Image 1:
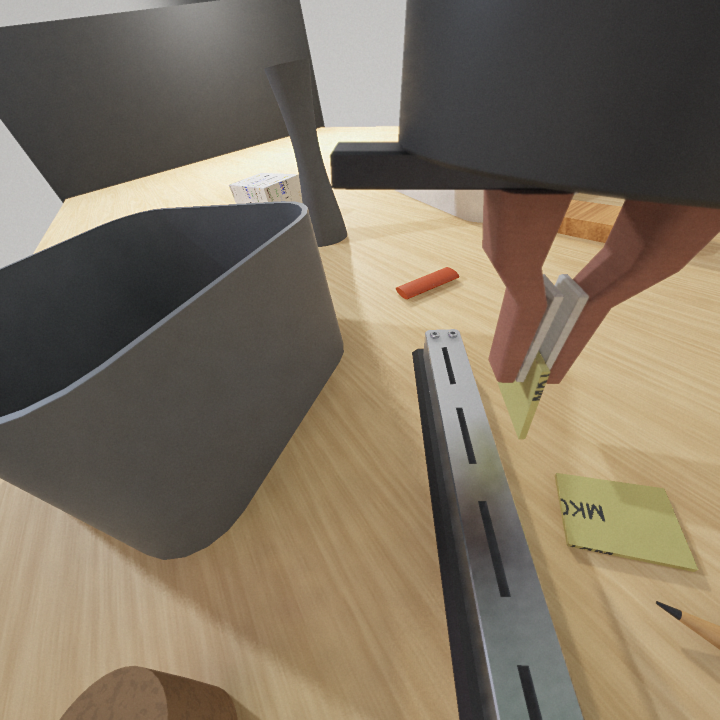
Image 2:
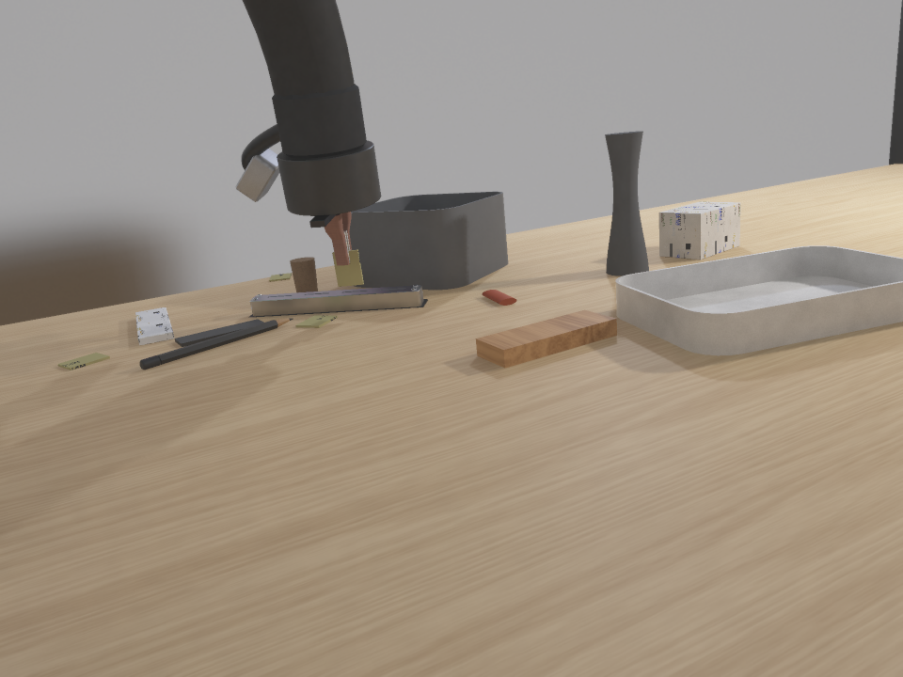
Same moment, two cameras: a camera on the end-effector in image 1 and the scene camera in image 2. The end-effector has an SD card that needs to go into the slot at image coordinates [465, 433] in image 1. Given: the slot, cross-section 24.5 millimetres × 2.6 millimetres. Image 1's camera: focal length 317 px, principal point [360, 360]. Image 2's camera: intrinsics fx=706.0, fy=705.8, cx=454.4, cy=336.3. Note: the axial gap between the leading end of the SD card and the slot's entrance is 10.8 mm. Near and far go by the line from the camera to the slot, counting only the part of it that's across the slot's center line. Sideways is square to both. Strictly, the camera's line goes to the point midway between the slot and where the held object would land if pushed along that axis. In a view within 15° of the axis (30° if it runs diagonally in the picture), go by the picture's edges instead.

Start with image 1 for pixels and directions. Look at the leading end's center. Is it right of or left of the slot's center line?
Right
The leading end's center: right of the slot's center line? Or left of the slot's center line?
Right
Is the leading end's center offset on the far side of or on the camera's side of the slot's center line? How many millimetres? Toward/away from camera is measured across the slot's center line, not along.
8.6 mm to the far side
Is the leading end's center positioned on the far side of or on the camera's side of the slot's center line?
Far side
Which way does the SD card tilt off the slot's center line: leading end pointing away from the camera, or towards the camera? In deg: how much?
4° away
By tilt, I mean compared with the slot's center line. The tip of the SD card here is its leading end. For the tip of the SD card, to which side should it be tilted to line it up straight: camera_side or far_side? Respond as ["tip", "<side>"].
["tip", "camera_side"]
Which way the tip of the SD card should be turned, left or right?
It should be turned to the left.
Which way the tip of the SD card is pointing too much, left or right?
It points too much to the right.
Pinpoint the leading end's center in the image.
[510, 409]
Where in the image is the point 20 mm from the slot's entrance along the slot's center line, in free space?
[474, 398]
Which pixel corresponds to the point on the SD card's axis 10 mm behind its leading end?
[515, 391]
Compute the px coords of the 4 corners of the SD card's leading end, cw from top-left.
[497, 383], [503, 383], [525, 439], [518, 439]
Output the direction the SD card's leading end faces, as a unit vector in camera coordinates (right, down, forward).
[0.16, 0.71, 0.69]
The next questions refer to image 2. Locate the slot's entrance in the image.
[354, 291]
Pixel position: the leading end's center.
[351, 285]
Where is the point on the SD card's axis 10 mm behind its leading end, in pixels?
[349, 274]
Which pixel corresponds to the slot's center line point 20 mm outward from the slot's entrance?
[351, 271]
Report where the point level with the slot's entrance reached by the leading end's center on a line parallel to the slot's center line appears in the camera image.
[352, 296]
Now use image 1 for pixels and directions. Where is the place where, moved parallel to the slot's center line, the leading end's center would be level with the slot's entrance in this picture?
[503, 427]
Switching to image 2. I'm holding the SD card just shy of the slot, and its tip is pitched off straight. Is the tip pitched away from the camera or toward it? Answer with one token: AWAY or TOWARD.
TOWARD
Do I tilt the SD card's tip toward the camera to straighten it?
No.
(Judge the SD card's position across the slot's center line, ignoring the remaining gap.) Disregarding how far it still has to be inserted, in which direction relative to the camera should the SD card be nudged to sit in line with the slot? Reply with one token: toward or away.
away
